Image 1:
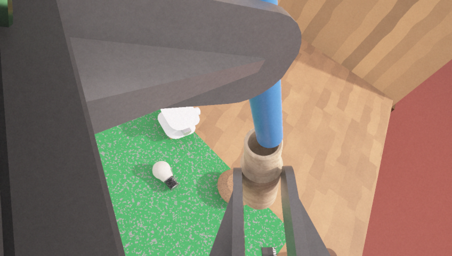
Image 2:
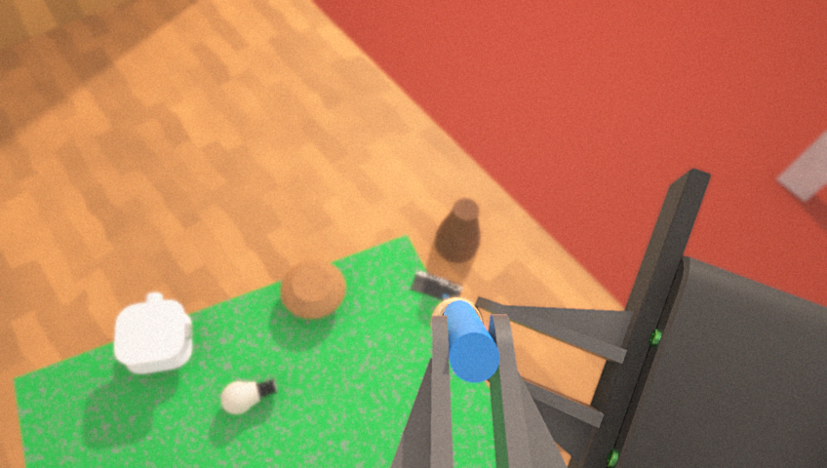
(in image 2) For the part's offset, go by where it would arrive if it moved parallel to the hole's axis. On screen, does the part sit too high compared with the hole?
Yes
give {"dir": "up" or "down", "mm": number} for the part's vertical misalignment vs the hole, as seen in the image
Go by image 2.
{"dir": "up", "mm": 2.1}
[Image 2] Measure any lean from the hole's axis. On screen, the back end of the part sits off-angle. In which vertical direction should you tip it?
Up
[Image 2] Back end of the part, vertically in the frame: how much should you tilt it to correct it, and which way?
7.6°, up
